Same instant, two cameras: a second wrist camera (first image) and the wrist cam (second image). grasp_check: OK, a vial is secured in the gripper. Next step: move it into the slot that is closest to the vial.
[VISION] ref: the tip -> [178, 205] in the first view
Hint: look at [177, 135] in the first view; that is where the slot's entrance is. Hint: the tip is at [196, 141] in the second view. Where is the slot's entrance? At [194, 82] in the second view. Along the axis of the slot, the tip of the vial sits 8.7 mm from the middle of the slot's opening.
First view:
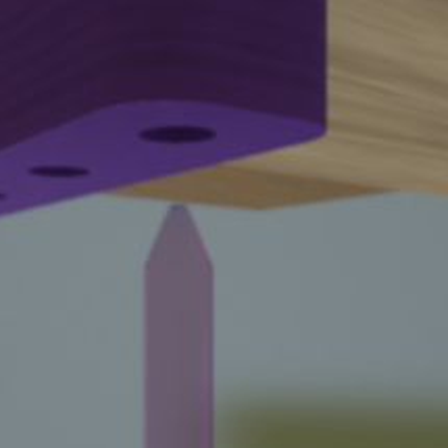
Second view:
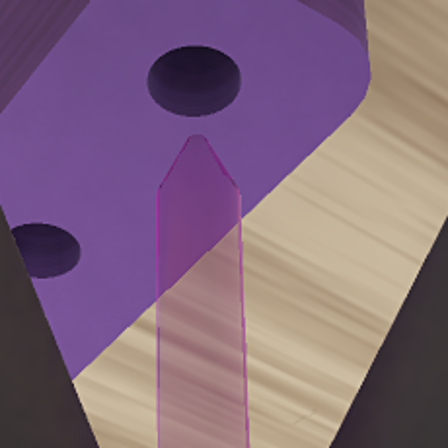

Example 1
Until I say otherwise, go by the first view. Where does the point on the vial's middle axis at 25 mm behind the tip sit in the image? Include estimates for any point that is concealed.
[178, 411]
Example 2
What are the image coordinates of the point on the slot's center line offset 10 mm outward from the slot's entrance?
[177, 217]
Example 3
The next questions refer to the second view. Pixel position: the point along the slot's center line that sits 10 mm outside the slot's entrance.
[195, 155]
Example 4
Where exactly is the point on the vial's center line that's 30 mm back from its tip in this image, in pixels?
[202, 389]
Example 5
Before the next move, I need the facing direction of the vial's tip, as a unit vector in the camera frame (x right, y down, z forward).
[-0.01, -0.88, 0.48]
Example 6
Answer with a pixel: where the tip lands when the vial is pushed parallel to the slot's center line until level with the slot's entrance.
[195, 77]
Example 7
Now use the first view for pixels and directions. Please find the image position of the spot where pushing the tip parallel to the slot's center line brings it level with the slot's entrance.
[178, 134]
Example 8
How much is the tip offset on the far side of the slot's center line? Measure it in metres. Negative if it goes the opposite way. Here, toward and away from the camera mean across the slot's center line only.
-0.001
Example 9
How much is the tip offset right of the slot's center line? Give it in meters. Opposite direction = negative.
0.000
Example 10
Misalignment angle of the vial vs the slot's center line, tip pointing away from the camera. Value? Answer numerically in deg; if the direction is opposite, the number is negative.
0
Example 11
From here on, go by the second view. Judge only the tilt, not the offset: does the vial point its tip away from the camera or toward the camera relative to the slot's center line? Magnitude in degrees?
0°
